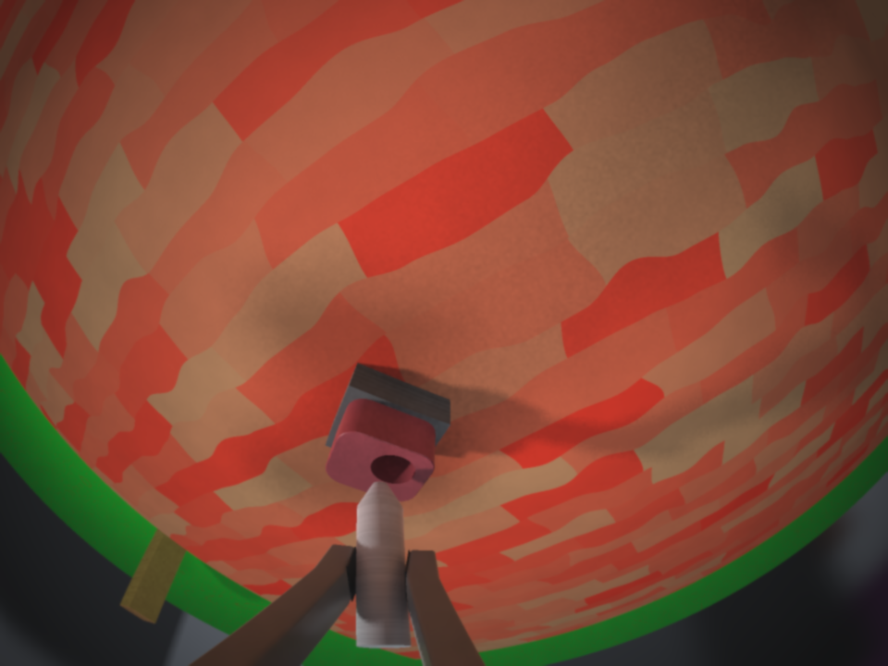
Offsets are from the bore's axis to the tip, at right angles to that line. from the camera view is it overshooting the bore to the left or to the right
to the left

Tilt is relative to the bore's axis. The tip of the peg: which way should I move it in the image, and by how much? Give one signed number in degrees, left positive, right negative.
-8°

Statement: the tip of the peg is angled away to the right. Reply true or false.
false

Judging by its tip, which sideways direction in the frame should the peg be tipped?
Right

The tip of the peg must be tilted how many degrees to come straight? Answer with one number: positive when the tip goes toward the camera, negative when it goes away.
-9°
